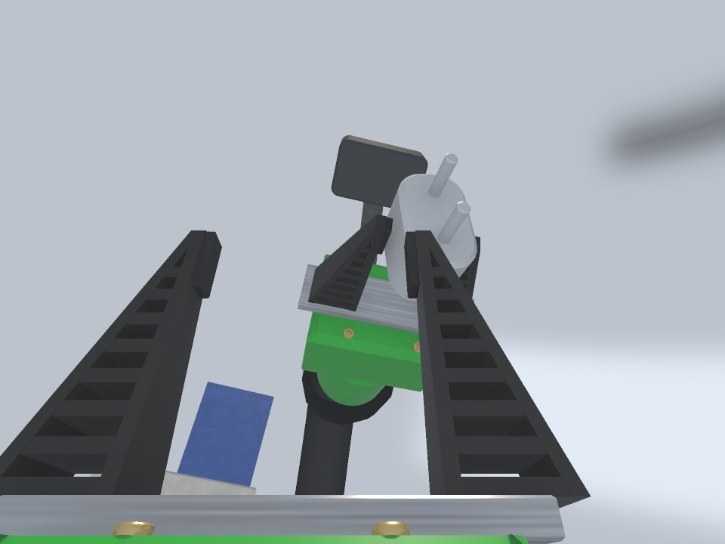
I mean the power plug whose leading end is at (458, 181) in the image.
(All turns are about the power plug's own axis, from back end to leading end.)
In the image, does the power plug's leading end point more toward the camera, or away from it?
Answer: toward
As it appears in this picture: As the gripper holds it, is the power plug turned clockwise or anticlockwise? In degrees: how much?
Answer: anticlockwise, 13°
